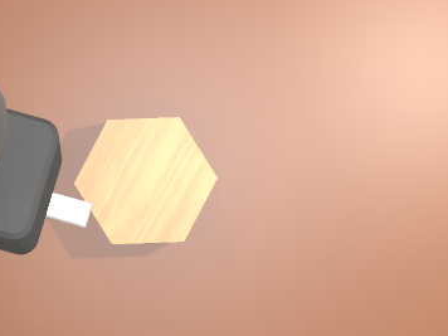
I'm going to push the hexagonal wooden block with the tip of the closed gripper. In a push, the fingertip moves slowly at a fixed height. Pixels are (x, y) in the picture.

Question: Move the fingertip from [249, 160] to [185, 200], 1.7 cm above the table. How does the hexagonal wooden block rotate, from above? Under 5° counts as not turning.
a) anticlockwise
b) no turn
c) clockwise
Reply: c

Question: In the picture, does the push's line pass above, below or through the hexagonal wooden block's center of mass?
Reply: Below it

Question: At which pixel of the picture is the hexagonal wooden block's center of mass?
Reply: [146, 179]
